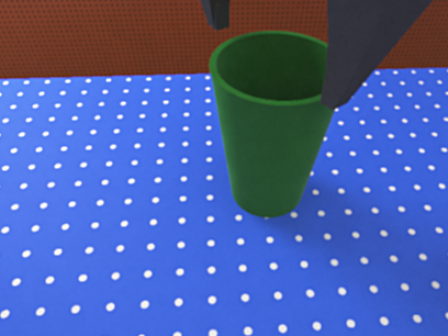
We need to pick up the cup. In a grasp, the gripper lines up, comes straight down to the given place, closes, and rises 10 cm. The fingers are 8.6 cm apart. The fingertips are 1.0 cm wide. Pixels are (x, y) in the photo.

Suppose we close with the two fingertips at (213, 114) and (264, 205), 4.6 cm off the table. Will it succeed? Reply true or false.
true
